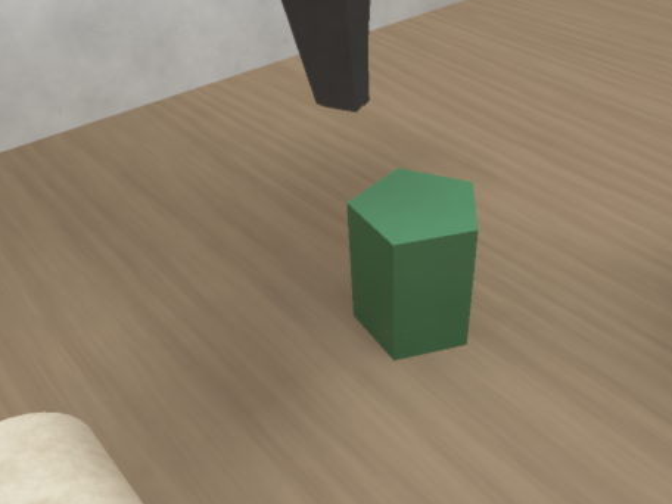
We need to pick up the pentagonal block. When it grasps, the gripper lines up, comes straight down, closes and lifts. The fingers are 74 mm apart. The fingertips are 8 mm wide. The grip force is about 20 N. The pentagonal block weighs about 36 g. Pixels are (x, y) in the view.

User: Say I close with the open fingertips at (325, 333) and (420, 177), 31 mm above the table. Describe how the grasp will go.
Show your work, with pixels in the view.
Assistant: Way in: clear.
The fingers overlap it by 12 mm from their tips.
Width at the pads: 29 mm
Once gripped, the pads press on it about 20° from head-on.
Weight: about 36 g
Center of mass: (416, 264), 9 mm horizontally from the middle of where it's gripped
The pads can hold that.
Answer: It's held firmly, and lifts cleanly.
